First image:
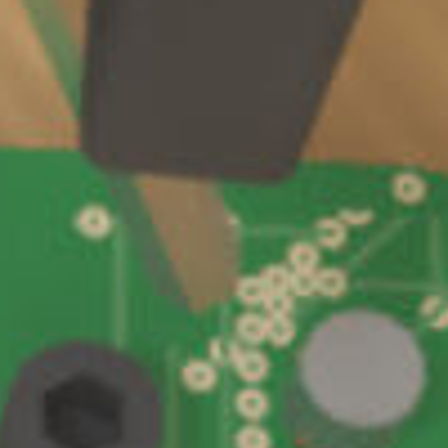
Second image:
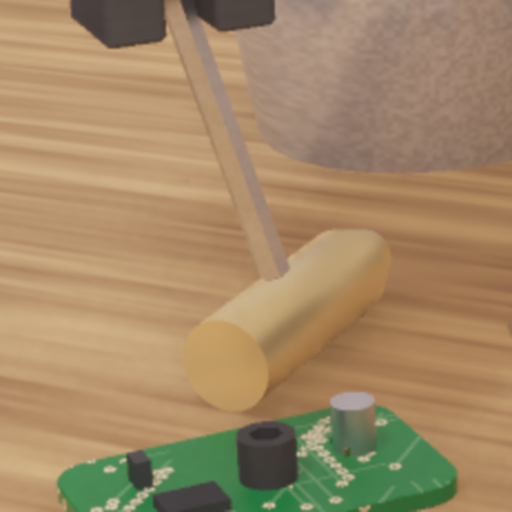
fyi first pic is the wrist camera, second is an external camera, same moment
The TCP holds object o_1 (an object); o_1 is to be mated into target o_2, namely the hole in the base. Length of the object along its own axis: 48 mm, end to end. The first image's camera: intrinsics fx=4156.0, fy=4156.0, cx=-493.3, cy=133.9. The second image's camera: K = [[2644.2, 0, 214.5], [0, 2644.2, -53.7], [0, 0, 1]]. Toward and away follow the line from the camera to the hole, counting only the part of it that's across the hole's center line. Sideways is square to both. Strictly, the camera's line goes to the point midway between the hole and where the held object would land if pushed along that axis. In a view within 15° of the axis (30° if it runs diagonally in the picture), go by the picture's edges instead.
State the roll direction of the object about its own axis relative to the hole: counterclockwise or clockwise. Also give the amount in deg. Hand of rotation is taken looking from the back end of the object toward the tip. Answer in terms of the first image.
clockwise, 3°
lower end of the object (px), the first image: (198, 271)
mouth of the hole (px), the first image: (84, 415)
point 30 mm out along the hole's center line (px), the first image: (159, 195)
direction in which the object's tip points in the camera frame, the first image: [0.29, 0.37, 0.88]
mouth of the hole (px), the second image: (265, 433)
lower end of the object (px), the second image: (275, 273)
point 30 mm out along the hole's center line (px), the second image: (250, 213)
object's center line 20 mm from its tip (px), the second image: (225, 136)
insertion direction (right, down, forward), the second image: [0.07, 0.97, 0.24]
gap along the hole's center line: 21.5 mm
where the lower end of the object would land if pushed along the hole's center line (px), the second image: (285, 429)
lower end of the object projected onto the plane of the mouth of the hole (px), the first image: (140, 421)

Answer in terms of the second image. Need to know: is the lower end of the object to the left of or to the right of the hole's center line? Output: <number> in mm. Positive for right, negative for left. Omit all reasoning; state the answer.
2.6

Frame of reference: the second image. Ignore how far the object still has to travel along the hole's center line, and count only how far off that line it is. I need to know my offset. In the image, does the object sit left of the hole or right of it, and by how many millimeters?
Right of it, 2.6 mm
